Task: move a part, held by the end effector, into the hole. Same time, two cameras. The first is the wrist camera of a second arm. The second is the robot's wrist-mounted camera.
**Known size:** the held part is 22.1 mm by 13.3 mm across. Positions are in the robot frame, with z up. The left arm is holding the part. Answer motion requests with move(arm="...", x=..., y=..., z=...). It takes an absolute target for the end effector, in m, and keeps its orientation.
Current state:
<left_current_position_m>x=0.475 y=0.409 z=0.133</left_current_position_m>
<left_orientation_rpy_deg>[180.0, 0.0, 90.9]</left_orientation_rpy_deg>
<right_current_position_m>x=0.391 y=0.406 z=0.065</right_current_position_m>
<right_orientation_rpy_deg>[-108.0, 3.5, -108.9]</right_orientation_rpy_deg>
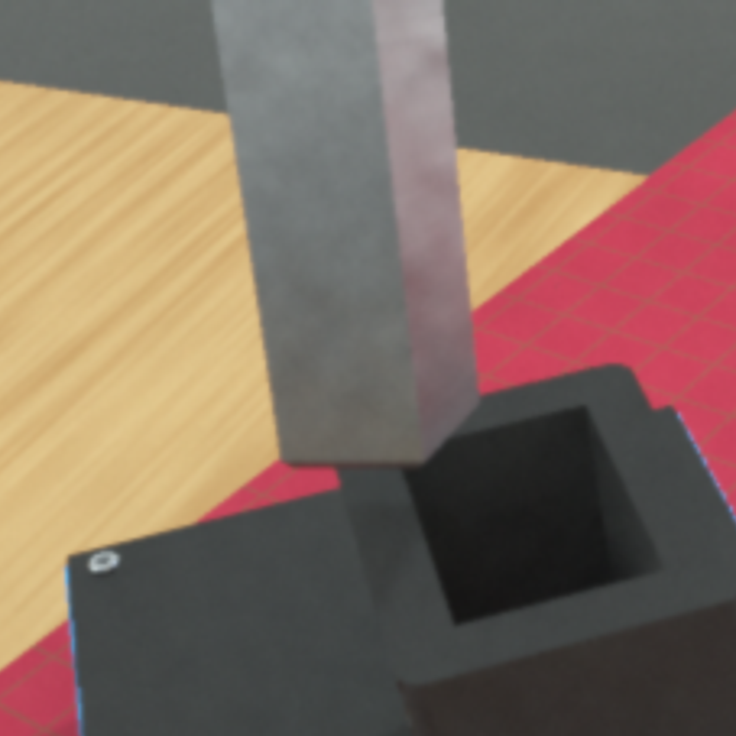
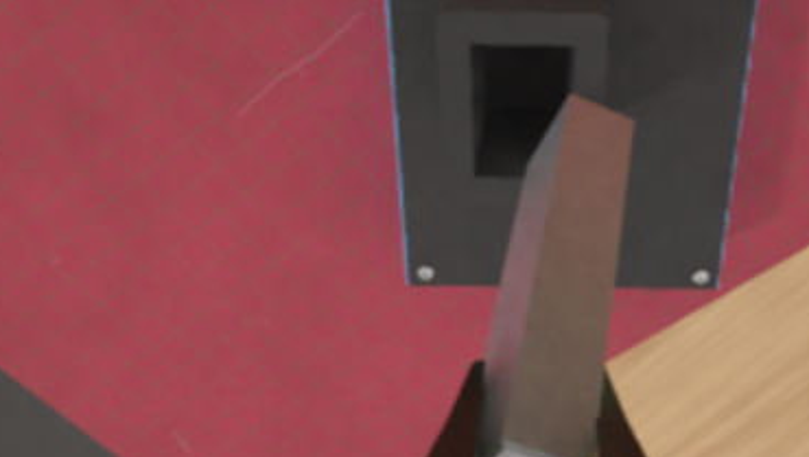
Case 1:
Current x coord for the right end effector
0.391
